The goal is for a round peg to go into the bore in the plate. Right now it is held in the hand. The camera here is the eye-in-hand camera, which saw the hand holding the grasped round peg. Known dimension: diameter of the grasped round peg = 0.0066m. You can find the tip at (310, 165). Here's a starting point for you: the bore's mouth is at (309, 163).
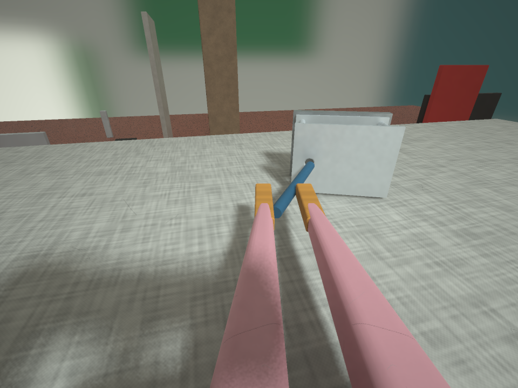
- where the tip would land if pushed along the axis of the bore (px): (310, 163)
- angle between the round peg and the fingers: 24°
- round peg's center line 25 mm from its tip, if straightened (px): (311, 178)
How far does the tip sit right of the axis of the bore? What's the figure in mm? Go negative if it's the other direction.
0.5
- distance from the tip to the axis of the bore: 0.6 mm
